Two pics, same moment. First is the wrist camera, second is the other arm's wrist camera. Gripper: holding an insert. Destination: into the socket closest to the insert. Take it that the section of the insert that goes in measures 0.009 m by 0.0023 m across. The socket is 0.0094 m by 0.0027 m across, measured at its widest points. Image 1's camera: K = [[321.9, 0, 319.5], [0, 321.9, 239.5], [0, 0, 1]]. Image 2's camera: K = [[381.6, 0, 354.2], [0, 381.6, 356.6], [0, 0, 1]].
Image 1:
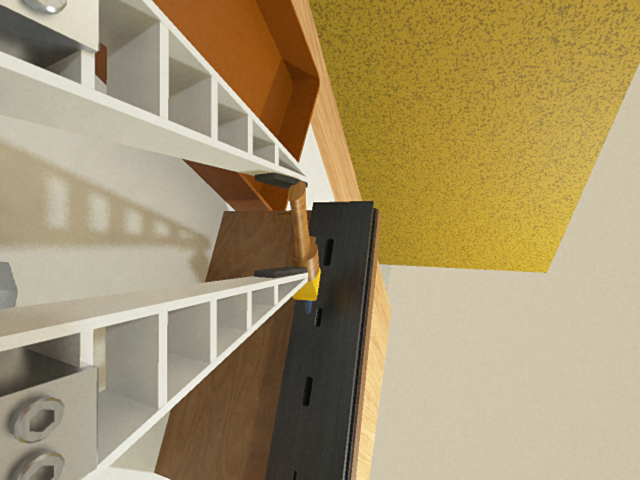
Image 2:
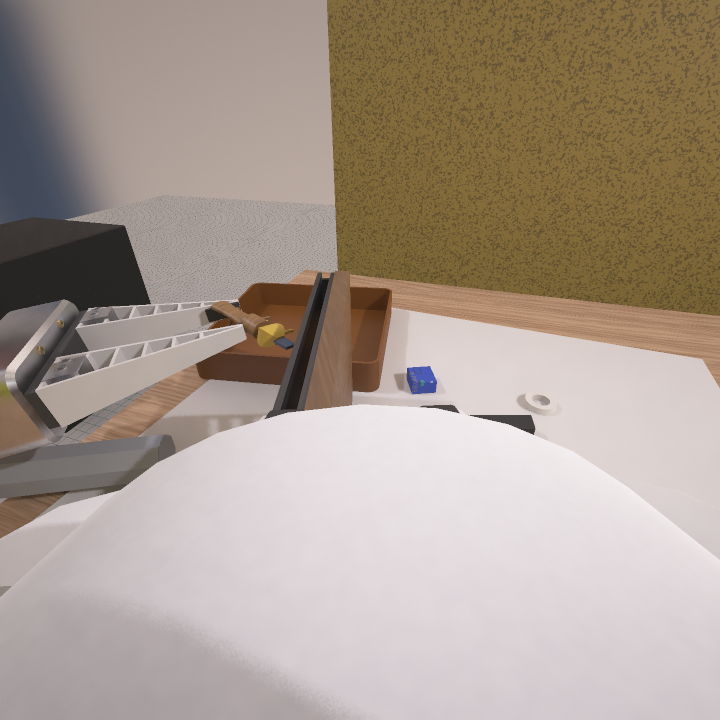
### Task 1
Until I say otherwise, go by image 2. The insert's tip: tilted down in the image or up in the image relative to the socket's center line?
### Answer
Down
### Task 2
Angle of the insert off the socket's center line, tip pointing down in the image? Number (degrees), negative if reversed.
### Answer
25
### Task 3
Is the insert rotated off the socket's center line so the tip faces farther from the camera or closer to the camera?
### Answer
Closer
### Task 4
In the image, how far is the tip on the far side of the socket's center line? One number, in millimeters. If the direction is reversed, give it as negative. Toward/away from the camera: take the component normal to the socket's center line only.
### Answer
3.6
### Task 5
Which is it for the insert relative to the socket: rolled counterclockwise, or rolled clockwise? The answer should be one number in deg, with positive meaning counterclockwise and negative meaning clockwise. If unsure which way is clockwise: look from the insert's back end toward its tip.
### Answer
10
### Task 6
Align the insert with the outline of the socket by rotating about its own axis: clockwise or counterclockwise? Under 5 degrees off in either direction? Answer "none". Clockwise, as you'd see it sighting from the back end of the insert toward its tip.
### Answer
Clockwise
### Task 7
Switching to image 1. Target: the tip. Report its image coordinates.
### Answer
(309, 307)
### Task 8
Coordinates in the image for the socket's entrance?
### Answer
(318, 317)
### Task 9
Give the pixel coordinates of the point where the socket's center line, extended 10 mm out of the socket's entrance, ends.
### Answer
(311, 314)
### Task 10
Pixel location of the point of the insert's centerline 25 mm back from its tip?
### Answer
(305, 269)
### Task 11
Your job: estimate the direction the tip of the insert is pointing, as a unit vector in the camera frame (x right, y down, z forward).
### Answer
[0.05, 0.79, 0.61]
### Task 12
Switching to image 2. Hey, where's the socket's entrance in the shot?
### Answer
(307, 347)
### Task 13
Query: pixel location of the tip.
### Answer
(291, 346)
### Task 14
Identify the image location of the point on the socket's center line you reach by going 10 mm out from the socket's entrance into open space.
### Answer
(290, 347)
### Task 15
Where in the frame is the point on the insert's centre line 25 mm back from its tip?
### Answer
(261, 329)
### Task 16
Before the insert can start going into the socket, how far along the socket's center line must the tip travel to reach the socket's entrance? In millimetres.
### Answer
10.3 mm
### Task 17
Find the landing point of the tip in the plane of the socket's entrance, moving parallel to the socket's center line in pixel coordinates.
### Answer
(308, 346)
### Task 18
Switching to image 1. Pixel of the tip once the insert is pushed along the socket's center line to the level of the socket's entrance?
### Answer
(316, 310)
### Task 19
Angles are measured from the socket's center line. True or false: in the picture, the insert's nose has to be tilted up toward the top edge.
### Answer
True
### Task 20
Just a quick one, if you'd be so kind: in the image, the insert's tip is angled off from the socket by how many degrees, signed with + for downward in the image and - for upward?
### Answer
+35°
